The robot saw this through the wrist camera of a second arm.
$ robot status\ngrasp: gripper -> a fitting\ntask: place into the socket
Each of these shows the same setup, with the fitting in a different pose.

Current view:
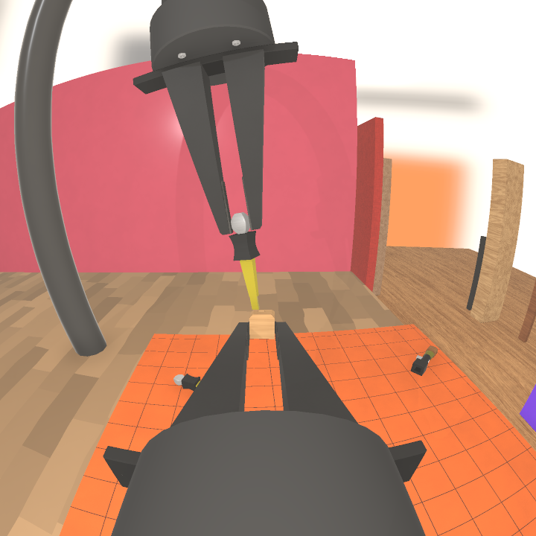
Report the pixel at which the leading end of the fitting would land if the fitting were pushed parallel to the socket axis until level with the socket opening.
[256, 309]

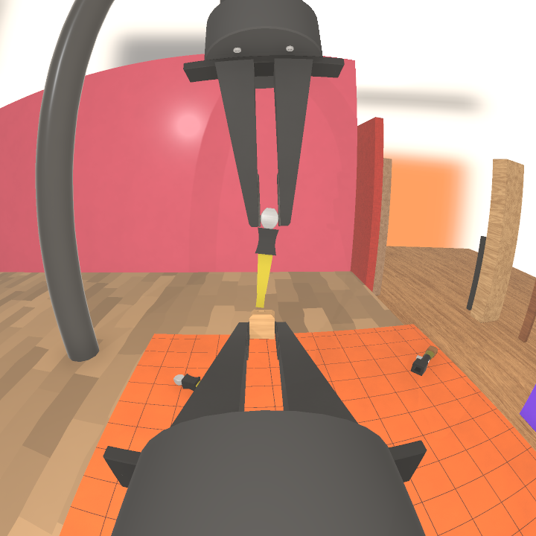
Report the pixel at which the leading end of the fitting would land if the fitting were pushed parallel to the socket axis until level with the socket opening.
[259, 311]

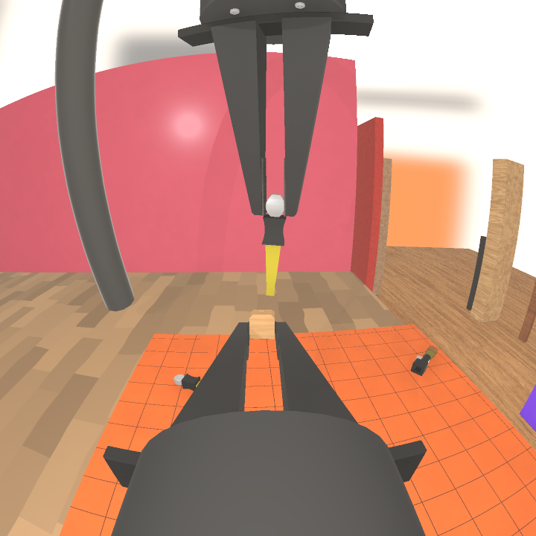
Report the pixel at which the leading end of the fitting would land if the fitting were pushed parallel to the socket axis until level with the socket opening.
[270, 311]

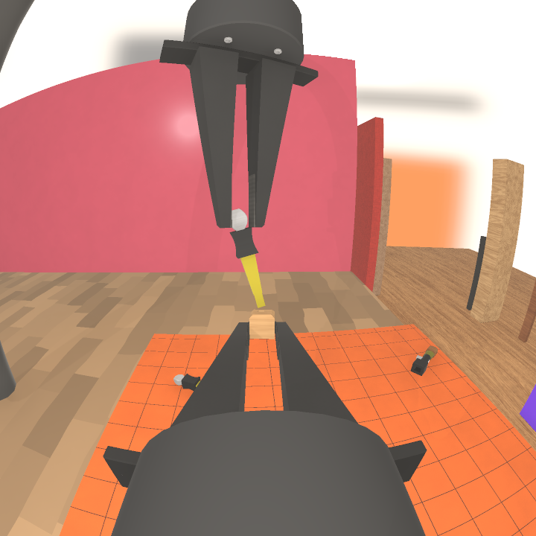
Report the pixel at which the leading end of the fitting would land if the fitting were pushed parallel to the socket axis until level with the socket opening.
[261, 311]

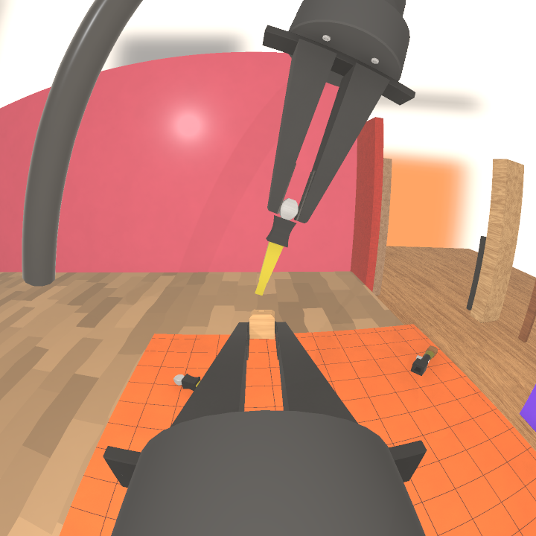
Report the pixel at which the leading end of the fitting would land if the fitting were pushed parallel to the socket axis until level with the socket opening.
[258, 311]

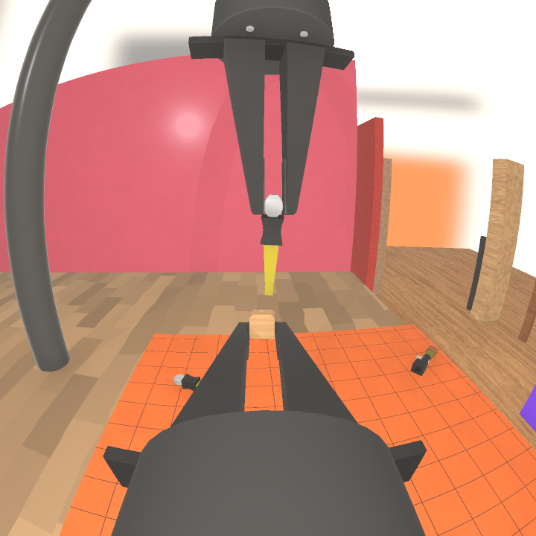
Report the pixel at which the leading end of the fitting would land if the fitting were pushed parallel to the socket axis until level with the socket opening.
[268, 310]

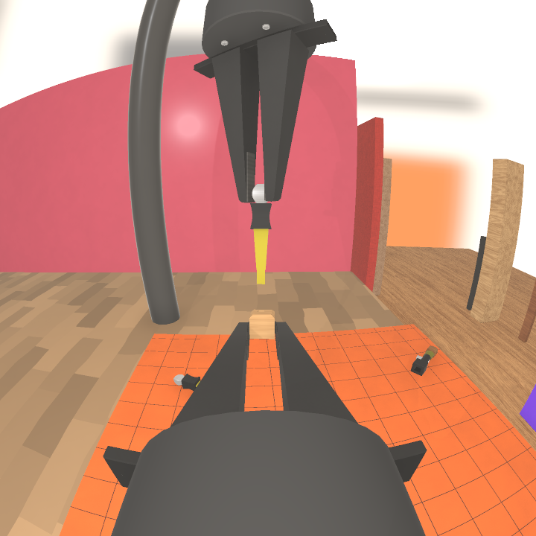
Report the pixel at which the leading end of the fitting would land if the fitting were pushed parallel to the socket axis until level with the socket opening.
[261, 310]

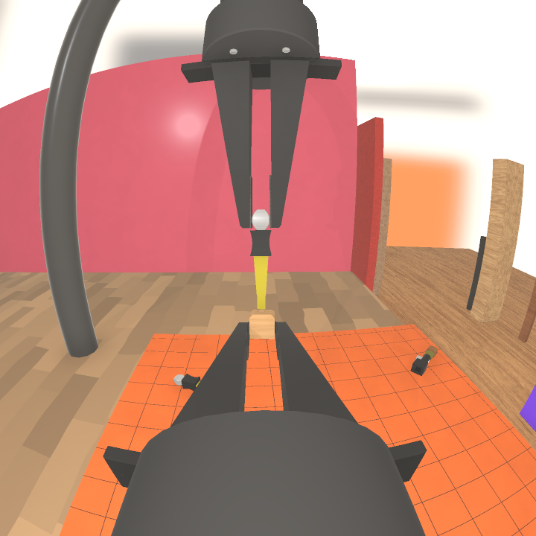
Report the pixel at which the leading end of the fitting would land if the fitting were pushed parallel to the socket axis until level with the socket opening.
[261, 310]
